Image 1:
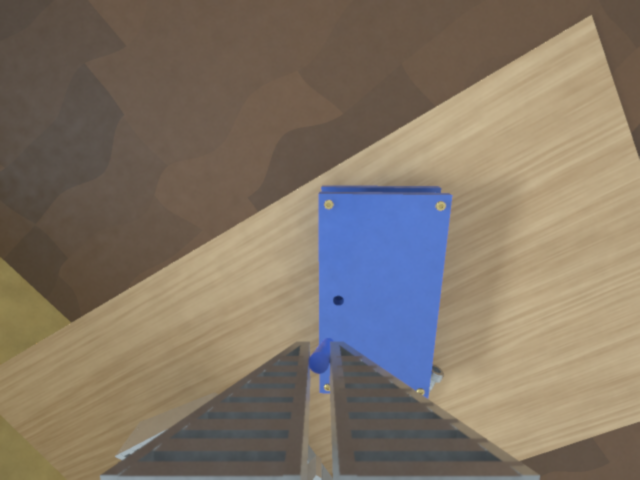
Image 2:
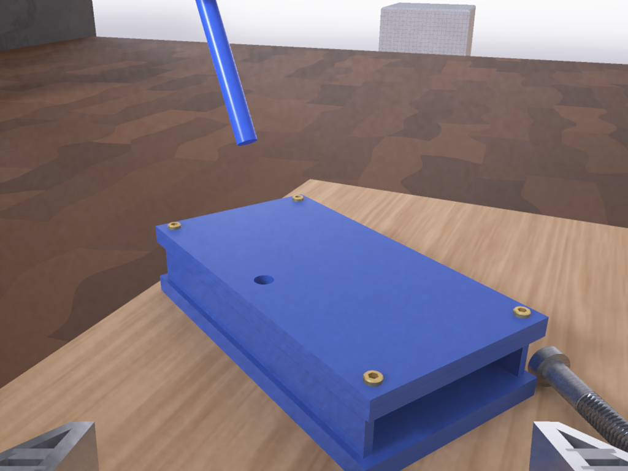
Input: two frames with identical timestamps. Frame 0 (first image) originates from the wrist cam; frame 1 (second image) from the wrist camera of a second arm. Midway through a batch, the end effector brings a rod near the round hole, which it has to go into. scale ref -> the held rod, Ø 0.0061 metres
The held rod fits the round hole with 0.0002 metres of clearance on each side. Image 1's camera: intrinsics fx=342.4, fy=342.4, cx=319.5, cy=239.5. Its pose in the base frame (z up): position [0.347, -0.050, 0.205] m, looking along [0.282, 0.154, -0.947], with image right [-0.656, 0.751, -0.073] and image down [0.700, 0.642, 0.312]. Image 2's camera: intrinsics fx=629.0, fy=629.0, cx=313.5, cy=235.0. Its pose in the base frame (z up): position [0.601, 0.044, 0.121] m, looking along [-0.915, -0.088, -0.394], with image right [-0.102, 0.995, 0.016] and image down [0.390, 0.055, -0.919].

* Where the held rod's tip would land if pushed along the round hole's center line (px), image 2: [250, 280]
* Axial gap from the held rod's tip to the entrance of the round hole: 45.7 mm
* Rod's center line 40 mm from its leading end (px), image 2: [209, 14]
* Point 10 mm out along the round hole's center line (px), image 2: [263, 251]
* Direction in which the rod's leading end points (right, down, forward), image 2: [0.28, 0.96, -0.03]
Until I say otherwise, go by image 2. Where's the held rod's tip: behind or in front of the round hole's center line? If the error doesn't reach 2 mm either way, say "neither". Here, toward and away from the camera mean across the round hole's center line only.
neither
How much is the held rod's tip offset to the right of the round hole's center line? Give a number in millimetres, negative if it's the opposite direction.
-4.2
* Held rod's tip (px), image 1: [328, 344]
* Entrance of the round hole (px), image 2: [263, 279]
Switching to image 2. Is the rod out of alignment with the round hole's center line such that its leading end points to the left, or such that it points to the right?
Right
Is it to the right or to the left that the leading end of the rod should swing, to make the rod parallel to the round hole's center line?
Left
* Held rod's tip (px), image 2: [247, 142]
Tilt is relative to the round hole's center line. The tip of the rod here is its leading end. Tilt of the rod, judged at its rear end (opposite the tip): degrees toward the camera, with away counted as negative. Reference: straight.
-26°
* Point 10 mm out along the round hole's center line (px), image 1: [338, 309]
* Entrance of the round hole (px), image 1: [338, 300]
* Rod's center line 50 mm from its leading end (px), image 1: [320, 360]
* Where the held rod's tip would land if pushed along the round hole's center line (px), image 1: [332, 297]
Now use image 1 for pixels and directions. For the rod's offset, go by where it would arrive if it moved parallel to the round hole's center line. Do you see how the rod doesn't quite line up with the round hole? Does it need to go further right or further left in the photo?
It needs to go further right.
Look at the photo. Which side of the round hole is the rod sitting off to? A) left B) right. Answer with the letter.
A
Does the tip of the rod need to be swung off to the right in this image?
No.
